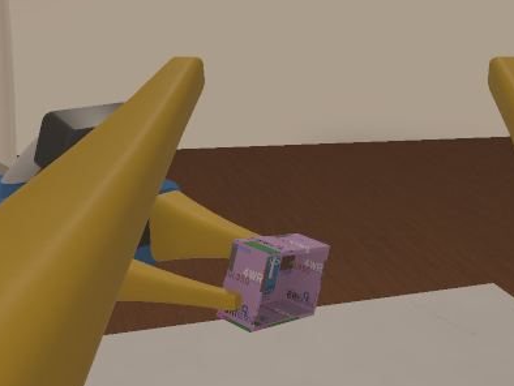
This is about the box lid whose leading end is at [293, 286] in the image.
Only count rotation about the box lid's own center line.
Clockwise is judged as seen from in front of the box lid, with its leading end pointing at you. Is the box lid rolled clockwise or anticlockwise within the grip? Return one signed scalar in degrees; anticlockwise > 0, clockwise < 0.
-12
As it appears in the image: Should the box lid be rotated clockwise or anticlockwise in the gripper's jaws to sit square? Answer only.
anticlockwise
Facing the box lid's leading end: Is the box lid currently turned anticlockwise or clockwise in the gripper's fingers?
clockwise
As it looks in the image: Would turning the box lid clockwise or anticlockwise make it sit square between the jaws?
anticlockwise
